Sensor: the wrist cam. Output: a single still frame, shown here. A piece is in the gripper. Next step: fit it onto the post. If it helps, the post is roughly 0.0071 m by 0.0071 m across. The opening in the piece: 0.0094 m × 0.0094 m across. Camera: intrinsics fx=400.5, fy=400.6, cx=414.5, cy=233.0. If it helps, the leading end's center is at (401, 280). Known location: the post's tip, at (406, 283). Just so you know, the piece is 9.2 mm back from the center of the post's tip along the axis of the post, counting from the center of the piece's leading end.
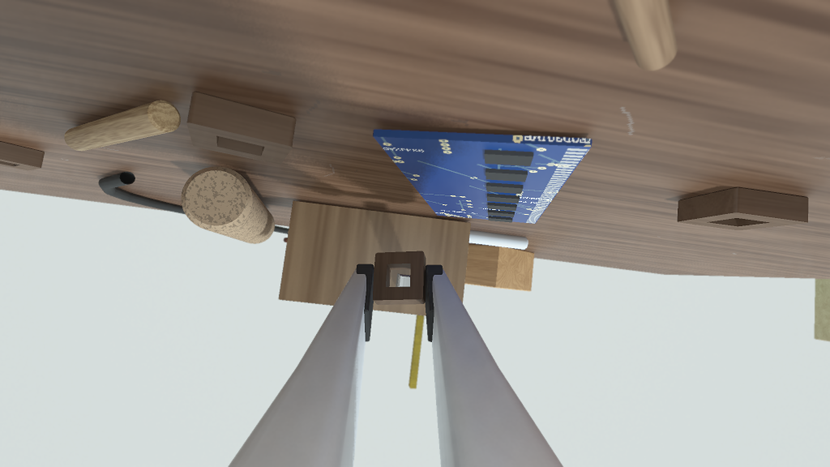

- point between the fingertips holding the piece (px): (399, 278)
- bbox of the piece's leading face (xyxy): [375, 257, 426, 305]
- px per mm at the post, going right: 2.4
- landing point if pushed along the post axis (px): (400, 280)
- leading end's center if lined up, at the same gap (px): (407, 284)
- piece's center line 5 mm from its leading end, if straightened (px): (401, 281)

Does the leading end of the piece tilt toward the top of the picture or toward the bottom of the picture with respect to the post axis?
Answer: down

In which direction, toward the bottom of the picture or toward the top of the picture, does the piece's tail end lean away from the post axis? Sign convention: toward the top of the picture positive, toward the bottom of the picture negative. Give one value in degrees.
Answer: 20.8

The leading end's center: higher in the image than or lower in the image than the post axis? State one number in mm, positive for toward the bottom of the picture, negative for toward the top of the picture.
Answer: -1.4

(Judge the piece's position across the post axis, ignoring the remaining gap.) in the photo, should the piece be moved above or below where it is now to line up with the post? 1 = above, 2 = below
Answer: 2

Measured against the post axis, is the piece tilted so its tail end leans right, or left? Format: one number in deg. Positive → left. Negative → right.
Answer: 13.0

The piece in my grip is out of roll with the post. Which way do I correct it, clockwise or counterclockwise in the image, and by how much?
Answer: Clockwise, by 5.9°.

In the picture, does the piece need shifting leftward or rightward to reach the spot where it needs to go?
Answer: It needs shifting rightward.

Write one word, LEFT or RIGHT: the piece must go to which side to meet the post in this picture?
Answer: RIGHT
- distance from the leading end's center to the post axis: 2.8 mm
